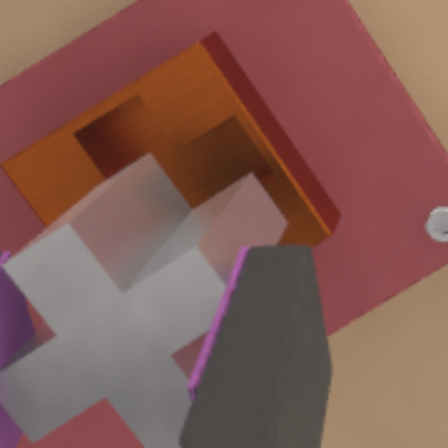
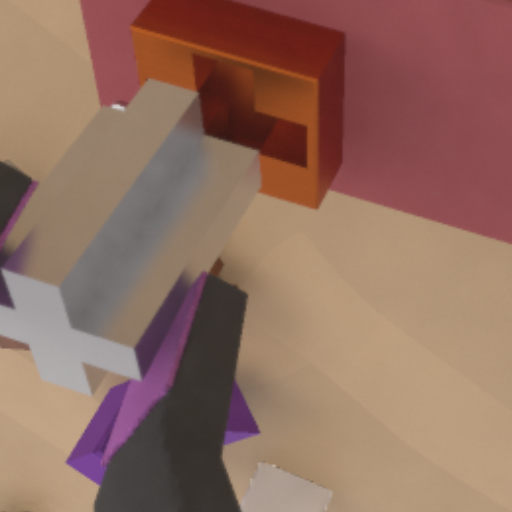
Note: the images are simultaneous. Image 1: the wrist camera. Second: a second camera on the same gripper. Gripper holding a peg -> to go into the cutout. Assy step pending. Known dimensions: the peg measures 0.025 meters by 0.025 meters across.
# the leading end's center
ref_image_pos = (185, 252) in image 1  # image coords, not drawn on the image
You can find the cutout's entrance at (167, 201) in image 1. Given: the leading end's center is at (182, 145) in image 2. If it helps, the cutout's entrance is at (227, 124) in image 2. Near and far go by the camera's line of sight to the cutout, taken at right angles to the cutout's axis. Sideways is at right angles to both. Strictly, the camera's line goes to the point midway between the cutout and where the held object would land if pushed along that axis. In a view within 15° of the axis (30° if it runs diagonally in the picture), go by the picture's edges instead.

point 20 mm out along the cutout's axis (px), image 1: (130, 240)
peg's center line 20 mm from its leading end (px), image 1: (149, 298)
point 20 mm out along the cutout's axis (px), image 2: (169, 214)
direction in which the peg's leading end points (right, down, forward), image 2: [0.29, -0.68, 0.67]
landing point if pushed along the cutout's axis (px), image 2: (215, 96)
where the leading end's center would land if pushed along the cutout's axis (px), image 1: (203, 229)
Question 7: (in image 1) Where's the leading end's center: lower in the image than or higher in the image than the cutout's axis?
lower
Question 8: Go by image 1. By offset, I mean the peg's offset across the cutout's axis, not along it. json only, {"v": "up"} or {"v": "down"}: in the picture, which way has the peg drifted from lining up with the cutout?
{"v": "down"}
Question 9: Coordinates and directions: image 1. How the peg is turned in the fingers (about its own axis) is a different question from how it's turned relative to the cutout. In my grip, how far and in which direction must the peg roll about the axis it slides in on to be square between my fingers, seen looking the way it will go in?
31.0° clockwise
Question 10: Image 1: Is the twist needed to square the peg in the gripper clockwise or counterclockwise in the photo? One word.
clockwise
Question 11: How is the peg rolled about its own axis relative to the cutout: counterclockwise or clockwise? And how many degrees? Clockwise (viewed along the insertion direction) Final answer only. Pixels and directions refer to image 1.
counterclockwise, 1.2°
